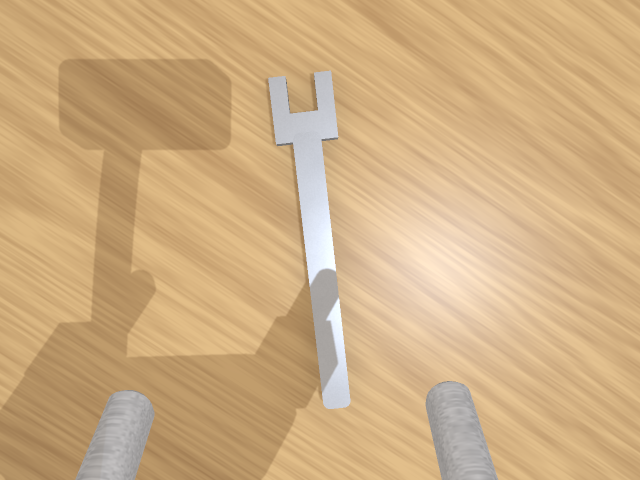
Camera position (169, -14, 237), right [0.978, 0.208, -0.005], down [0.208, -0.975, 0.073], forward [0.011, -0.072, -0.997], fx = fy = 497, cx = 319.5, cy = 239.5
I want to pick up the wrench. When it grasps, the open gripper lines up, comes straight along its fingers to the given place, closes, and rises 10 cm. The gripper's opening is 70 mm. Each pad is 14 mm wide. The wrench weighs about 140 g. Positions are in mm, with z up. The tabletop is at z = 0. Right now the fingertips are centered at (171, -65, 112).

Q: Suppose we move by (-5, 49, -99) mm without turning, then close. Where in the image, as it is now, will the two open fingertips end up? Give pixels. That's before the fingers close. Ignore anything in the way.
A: (237, 210) and (393, 205)

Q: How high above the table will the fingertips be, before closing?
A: 13 mm

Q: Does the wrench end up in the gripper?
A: No
